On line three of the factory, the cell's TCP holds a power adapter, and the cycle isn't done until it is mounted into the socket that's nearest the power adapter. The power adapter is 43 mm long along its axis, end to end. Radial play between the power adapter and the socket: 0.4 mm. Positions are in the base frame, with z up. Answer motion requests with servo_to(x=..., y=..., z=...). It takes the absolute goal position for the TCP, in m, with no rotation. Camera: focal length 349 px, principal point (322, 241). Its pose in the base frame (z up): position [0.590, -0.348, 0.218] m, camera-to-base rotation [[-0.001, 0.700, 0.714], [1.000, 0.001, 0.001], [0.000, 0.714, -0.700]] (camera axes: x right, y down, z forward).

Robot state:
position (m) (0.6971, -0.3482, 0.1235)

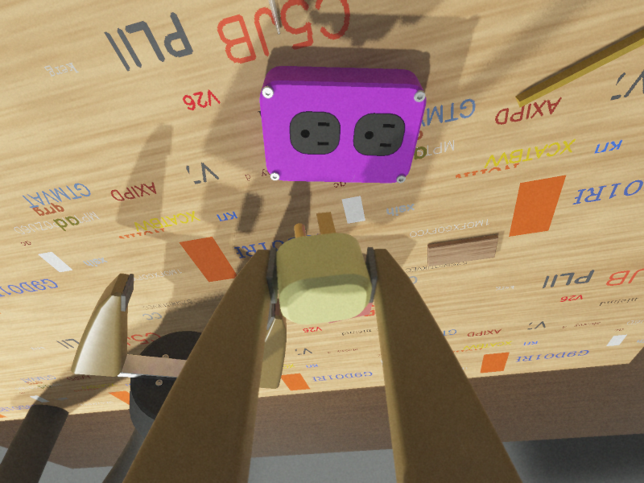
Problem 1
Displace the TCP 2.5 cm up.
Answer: servo_to(x=0.6971, y=-0.3482, z=0.1485)
